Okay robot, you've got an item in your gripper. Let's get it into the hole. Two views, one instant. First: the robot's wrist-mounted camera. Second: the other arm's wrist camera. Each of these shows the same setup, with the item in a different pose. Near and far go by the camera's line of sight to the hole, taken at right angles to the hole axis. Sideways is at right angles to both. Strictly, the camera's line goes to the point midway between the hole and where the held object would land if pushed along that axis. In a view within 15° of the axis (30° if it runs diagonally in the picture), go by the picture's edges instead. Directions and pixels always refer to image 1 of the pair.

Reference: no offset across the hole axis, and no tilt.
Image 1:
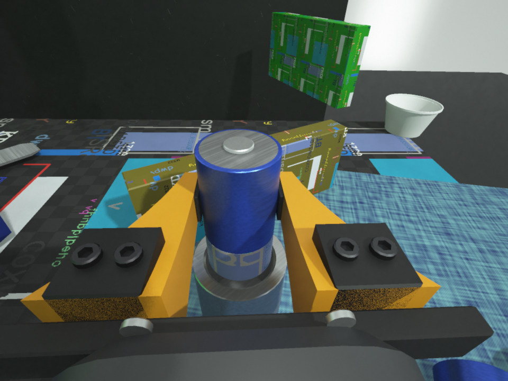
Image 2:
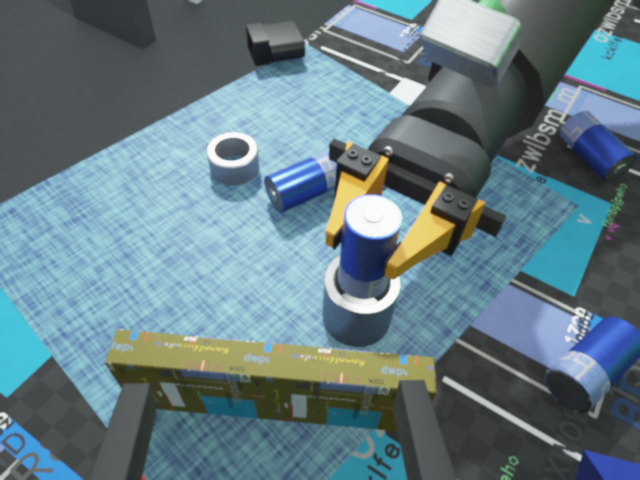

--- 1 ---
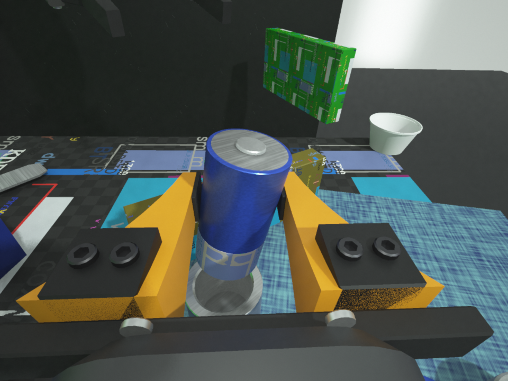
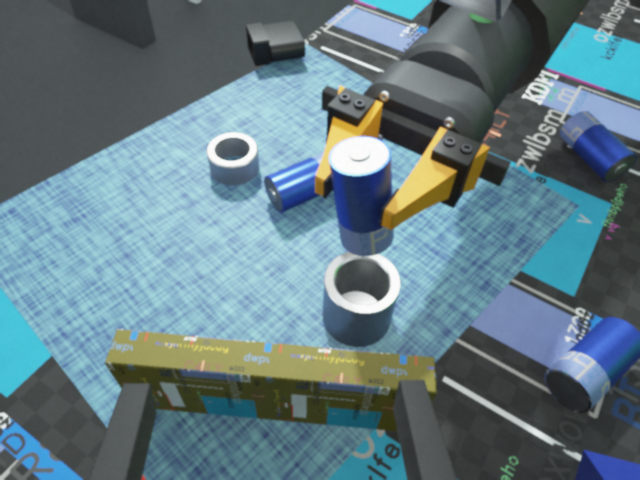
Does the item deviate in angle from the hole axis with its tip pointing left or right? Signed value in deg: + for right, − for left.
-10
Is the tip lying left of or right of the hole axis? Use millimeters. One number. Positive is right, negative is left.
2.7

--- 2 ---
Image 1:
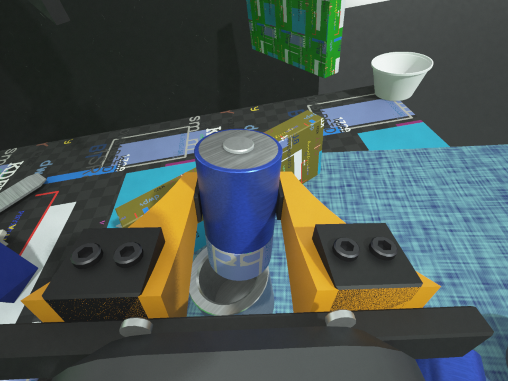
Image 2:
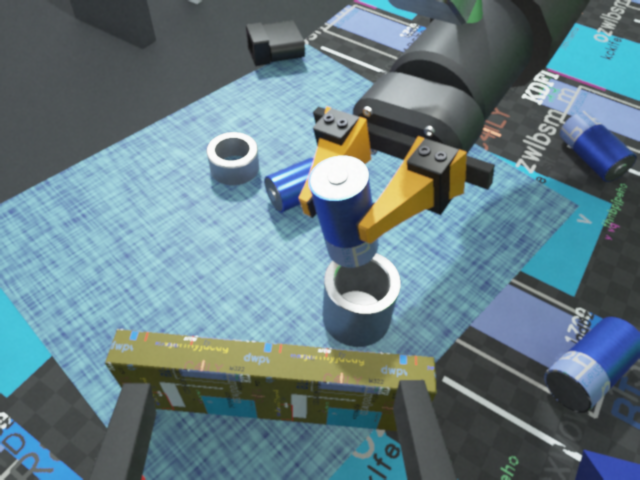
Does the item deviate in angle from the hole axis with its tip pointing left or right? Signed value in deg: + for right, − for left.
-11
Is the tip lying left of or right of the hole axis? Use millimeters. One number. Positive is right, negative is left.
8.1

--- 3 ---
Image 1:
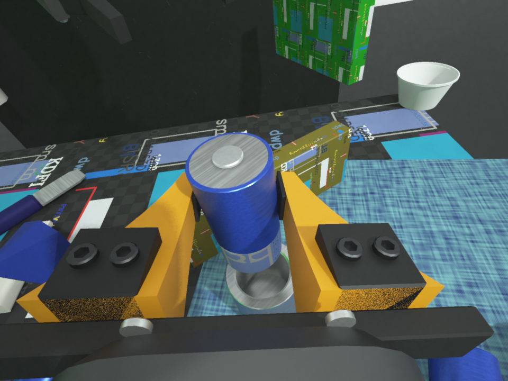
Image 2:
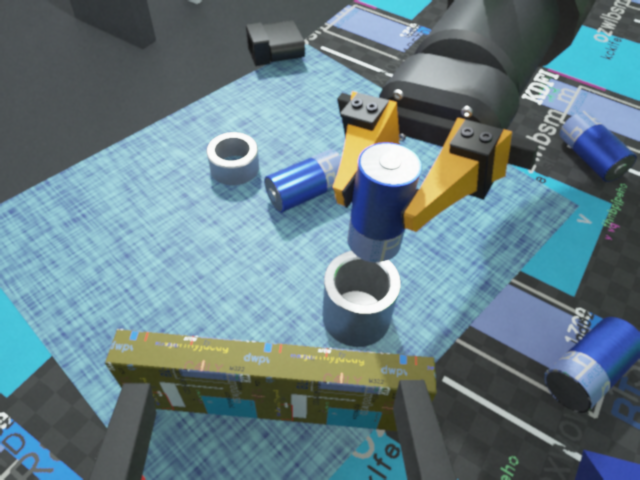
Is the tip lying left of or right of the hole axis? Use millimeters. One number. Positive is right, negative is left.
-1.8
